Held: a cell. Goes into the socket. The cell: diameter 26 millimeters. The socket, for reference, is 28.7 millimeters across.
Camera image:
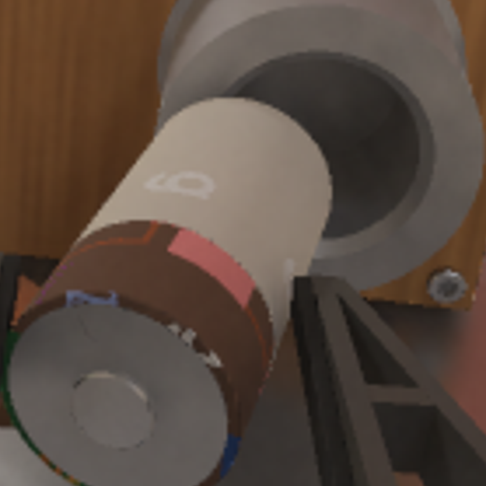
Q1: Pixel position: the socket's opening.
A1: [316, 158]
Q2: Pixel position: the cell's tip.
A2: [238, 182]
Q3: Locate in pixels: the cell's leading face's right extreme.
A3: [332, 192]
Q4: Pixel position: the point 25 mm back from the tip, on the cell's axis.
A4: [186, 276]
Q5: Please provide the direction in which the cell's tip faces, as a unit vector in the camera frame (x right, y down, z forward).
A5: [0.31, -0.37, 0.88]
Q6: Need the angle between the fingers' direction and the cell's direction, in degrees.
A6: 18
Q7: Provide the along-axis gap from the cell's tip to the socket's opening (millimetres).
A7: 2.8
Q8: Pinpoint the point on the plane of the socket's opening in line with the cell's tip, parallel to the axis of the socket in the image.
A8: [239, 173]
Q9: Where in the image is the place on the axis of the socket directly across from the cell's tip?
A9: [317, 168]
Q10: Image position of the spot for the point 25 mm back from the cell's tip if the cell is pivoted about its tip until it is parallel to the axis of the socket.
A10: [233, 284]
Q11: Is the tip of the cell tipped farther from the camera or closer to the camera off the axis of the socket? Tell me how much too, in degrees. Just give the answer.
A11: 2° farther
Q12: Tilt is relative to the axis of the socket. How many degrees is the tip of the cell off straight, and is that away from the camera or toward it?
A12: 2°, away from the camera
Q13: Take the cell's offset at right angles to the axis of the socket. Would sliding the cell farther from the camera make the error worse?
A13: Yes
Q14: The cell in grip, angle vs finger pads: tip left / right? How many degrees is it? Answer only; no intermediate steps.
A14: 18° right
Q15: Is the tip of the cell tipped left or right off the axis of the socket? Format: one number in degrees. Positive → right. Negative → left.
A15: 13
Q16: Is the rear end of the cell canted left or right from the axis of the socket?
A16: Left
